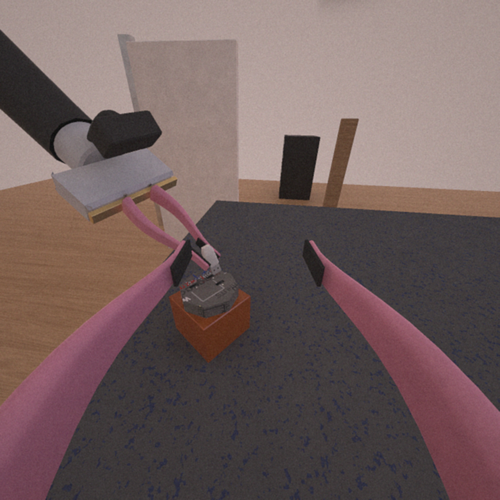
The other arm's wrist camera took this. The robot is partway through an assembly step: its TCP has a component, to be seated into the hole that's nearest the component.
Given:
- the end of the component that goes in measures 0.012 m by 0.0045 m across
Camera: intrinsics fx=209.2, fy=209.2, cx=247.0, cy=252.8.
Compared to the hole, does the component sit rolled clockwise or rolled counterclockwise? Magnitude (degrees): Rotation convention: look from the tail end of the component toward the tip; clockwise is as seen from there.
Can't tell exactly from this view: somewhere between 39° clockwise and 0°. I'd look again from closer, or from another side.

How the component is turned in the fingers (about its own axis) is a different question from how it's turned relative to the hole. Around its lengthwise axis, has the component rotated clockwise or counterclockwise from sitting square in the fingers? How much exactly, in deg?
Unclear from this view: somewhere between 34° clockwise and 5° counterclockwise. I'd look again from closer, or from another side.

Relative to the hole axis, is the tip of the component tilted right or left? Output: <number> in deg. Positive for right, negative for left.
17

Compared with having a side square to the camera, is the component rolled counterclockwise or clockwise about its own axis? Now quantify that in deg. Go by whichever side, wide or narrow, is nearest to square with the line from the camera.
Can't tell exactly from this view: probably between 4° counterclockwise and 43° counterclockwise. A closer look or another angle would help.

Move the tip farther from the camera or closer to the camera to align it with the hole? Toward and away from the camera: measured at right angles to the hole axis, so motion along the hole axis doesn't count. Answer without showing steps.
closer

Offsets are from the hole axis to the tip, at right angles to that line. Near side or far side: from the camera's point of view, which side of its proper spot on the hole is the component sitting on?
Far side

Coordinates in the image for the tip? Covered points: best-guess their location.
[217, 272]

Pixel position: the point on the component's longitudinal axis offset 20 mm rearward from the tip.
[211, 259]

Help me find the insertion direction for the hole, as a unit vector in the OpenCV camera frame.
[-0.02, 0.85, 0.52]

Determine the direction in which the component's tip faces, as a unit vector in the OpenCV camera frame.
[0.29, 0.83, 0.48]

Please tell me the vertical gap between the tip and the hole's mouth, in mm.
14.2

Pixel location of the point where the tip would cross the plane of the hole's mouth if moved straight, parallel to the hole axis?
[217, 281]
